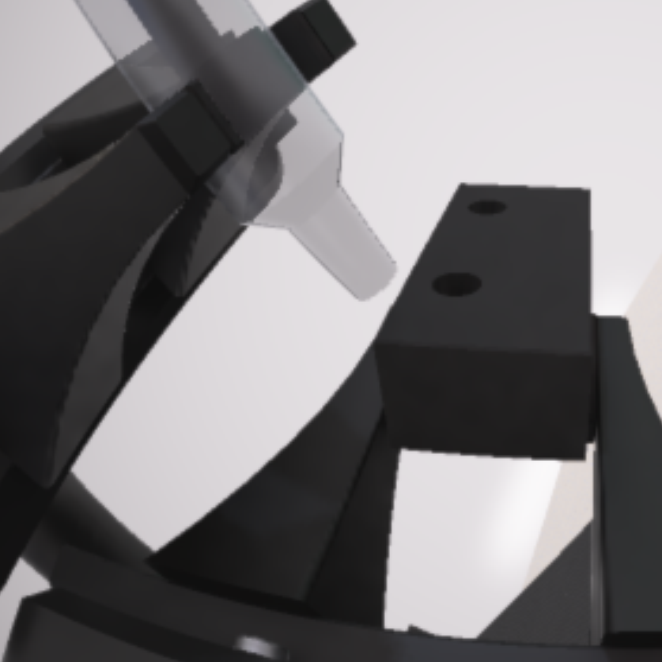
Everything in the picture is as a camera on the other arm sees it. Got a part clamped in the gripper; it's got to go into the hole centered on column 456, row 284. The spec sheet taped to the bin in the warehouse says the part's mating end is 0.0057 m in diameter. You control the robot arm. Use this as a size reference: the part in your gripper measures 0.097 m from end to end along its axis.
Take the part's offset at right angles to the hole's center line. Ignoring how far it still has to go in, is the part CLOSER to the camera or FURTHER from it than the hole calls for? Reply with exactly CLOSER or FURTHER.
CLOSER
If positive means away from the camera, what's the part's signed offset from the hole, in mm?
-21.4 mm
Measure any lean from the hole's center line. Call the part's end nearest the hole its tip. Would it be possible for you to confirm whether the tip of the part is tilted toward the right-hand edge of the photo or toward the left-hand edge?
It is tilted toward the right-hand edge.
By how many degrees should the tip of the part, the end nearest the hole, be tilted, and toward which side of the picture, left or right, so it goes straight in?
32° to the left
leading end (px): (376, 281)
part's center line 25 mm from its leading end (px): (190, 43)
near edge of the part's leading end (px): (376, 295)
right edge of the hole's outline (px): (481, 282)
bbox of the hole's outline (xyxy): [431, 272, 482, 296]
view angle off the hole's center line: 62 degrees
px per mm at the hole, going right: 7.9
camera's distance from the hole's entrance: 7.9 cm
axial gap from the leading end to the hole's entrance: 12.3 mm
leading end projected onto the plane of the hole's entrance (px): (392, 396)
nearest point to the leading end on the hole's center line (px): (452, 190)
